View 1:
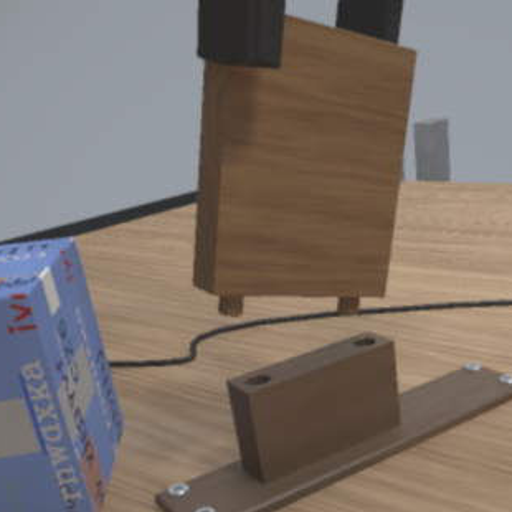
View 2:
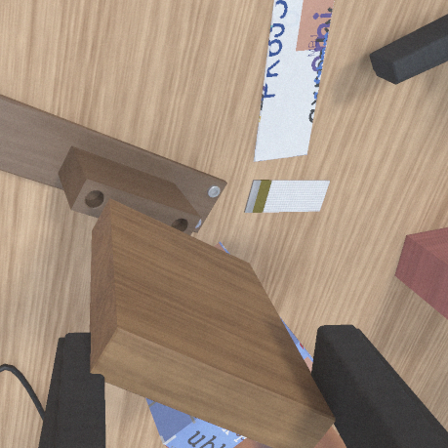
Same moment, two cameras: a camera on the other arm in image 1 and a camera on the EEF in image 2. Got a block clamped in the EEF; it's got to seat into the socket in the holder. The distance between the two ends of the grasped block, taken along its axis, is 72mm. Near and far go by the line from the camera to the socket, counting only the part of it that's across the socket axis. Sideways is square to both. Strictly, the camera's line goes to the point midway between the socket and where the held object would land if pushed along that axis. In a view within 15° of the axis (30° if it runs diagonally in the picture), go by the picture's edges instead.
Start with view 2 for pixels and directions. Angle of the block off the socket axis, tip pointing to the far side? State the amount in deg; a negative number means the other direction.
+13
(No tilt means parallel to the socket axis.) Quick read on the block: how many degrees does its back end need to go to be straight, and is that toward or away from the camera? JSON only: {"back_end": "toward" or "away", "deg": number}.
{"back_end": "away", "deg": 13}
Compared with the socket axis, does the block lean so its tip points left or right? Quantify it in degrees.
Right, 8°
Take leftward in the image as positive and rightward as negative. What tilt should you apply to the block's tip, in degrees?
8°
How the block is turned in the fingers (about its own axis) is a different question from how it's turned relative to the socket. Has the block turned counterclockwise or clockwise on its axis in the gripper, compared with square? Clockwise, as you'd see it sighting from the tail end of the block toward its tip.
Clockwise
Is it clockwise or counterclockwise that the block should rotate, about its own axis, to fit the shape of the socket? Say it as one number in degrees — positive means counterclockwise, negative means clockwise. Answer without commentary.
+1
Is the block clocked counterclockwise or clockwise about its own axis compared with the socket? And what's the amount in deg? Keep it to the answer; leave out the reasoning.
Clockwise, 1°
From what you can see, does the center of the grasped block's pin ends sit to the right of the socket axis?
Yes
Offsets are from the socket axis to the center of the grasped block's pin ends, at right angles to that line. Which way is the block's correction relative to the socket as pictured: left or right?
Left
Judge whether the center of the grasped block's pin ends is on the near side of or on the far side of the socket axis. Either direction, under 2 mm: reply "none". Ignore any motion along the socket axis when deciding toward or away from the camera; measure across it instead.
Far side
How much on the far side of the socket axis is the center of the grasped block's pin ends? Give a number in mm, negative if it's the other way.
+4
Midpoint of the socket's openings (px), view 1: x=313, y=359
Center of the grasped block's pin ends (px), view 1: x=292, y=314
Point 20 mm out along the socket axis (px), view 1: x=304, y=293
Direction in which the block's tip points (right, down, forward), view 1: [-0.13, 0.95, 0.29]
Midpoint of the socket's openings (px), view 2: x=139, y=213
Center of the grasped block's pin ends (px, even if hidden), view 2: x=169, y=238
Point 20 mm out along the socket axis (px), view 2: x=157, y=244
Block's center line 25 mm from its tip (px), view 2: x=180, y=277
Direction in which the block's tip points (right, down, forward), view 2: [-0.03, -0.31, 0.95]
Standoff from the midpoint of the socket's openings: 16 mm
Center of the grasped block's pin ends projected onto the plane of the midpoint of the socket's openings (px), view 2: x=154, y=214
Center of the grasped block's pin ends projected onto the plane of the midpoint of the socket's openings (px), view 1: x=299, y=367
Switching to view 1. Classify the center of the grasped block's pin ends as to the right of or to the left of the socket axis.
Left
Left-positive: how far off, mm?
4 mm
